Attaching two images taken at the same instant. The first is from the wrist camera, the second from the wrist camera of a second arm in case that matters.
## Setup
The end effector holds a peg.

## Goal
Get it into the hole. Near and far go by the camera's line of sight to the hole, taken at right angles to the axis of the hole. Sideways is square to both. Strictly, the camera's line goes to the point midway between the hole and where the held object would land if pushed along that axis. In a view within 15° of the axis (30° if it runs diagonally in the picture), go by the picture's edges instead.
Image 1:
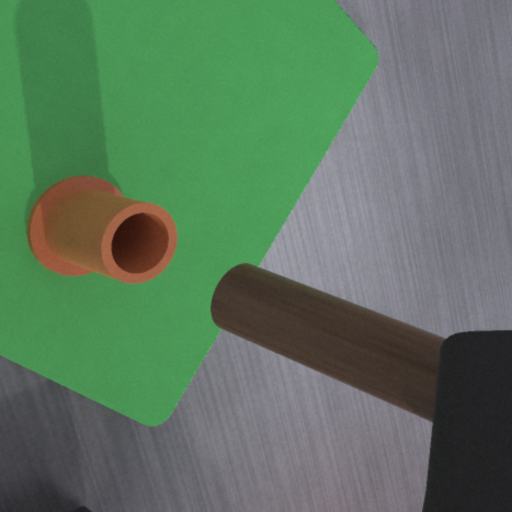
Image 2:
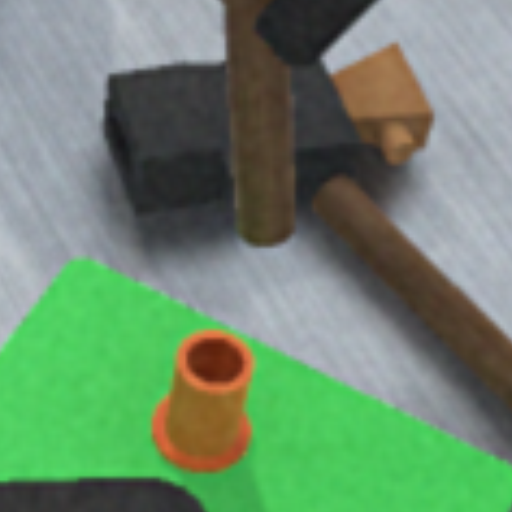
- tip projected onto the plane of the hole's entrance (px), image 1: [115, 257]
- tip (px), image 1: [237, 296]
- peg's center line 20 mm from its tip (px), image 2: [260, 114]
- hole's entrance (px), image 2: [215, 361]
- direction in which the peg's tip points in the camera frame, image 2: [0.12, 0.66, 0.74]
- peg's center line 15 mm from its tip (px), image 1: [334, 336]
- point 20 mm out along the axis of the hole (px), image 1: [222, 266]
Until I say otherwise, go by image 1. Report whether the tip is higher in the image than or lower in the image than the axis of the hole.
lower
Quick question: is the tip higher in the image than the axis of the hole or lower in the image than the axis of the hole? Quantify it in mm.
lower, 3 mm
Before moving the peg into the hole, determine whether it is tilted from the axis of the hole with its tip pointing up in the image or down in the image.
up
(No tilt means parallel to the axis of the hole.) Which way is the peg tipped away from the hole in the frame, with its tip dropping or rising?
rising
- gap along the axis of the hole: 29 mm
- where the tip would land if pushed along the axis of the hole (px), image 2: [238, 351]
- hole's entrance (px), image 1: [140, 243]
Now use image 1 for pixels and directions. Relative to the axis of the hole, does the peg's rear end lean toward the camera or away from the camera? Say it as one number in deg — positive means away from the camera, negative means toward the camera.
11.4
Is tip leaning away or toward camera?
toward
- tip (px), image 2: [266, 227]
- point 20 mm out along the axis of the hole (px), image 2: [232, 276]
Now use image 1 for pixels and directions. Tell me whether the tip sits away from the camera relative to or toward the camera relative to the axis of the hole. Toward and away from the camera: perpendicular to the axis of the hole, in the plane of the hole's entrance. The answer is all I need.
toward
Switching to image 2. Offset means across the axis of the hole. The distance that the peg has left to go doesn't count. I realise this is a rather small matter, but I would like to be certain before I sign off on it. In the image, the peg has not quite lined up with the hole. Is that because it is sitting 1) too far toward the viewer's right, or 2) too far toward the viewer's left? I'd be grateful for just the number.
1
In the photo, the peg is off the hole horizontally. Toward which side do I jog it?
The left side
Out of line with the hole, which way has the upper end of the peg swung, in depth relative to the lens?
Away from the lens
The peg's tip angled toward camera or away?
toward
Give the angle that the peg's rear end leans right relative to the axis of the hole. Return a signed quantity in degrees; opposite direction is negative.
-11.1
